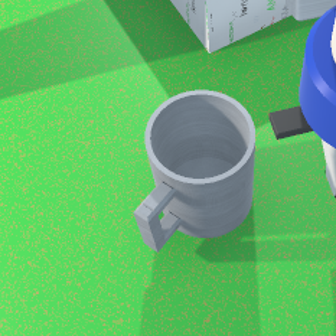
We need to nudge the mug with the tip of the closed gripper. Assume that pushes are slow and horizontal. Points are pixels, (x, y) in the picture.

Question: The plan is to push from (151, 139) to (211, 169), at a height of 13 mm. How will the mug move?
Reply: It slides, and turns clockwise by about 45° (seen from above).
